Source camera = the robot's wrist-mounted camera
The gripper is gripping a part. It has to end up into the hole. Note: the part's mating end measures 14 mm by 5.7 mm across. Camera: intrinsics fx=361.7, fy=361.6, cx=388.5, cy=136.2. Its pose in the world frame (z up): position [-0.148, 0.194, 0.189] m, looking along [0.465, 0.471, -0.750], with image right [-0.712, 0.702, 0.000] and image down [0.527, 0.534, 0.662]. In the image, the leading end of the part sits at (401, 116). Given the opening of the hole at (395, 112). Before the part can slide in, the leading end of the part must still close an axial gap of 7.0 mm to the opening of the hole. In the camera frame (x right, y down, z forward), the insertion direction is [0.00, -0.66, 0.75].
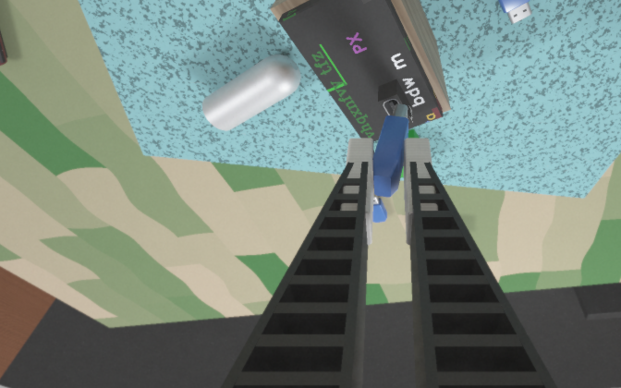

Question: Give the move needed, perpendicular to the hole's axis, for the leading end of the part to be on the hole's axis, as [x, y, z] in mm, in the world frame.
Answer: [3.8, 0.7, 0.0]
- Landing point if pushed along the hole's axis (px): (400, 106)

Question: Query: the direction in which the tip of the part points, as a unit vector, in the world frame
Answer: [-0.15, 0.12, -0.98]

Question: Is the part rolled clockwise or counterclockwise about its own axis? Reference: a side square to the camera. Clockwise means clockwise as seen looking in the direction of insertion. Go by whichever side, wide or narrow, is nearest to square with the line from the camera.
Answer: Counterclockwise

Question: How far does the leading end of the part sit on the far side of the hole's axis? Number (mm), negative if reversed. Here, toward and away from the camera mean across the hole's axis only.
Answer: -3.1

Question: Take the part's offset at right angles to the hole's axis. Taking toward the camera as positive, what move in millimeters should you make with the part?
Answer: -3.1 mm

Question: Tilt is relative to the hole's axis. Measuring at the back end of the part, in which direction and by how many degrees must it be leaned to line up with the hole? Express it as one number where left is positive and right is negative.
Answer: -11°

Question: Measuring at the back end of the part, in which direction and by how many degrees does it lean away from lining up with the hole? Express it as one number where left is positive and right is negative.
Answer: +11°

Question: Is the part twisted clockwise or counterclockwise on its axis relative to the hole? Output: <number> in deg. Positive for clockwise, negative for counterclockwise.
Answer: 25

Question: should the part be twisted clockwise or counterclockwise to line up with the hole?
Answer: counterclockwise
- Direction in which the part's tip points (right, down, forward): [0.19, -0.67, 0.72]

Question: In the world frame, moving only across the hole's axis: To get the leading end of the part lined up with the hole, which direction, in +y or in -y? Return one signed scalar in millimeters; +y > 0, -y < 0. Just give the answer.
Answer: 0.7
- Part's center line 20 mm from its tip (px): (392, 147)

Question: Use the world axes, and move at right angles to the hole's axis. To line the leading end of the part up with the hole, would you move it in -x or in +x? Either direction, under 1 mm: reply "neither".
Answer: +x
